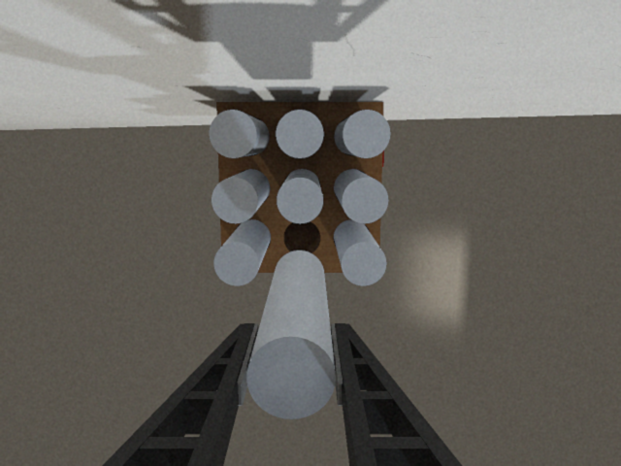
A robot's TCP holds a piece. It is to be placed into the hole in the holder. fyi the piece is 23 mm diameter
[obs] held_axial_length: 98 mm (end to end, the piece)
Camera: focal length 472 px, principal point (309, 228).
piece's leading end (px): (299, 274)
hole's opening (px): (302, 237)
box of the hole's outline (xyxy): [283, 219, 320, 255]
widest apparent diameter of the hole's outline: 37 px
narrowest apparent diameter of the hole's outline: 36 px
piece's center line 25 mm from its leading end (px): (298, 291)
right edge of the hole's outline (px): (320, 237)
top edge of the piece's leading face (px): (299, 250)
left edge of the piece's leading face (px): (274, 274)
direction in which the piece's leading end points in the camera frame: [0.00, -0.18, 0.98]
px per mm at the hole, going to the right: 1.5
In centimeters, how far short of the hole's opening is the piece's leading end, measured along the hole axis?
Unclear when looking along the axis: roughly 7.60 to 10.80 cm. A side view would settle it.
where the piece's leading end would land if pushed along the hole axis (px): (302, 237)
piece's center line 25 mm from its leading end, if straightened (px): (298, 291)
